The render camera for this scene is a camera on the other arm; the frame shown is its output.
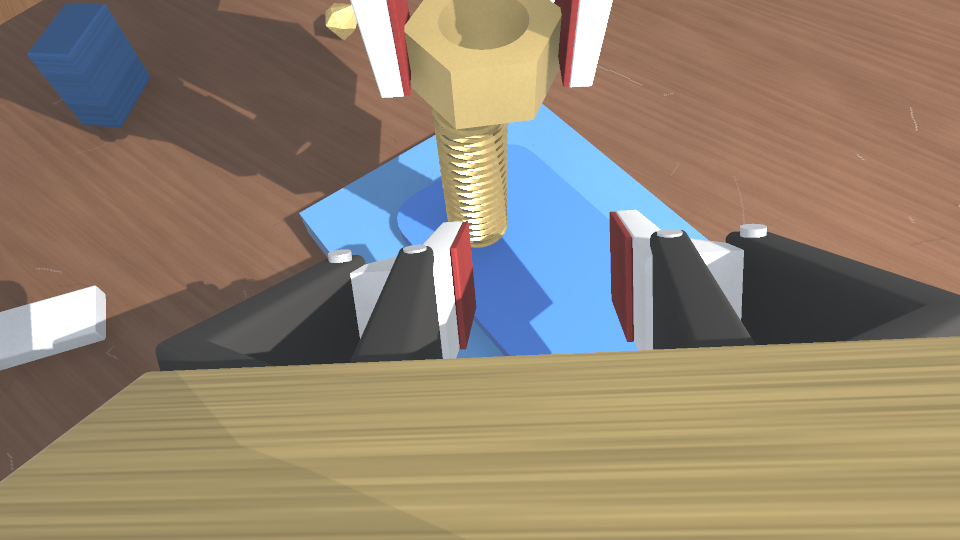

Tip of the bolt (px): (469, 105)
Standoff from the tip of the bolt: 8 mm
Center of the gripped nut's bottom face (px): (485, 79)

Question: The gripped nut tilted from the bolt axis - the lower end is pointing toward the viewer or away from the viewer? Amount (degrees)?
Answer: 0.0°
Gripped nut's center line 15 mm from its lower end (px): (483, 27)

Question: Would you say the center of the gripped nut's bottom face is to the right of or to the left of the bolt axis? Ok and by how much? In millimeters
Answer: Right, 4 mm

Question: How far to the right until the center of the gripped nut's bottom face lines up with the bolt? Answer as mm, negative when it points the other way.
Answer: -4
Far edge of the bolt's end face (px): (468, 82)
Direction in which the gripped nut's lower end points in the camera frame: [0.04, 0.53, 0.85]

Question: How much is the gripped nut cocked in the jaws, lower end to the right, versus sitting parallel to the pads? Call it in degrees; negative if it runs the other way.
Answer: 0.0
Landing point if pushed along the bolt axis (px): (486, 103)
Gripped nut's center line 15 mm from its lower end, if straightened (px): (483, 27)
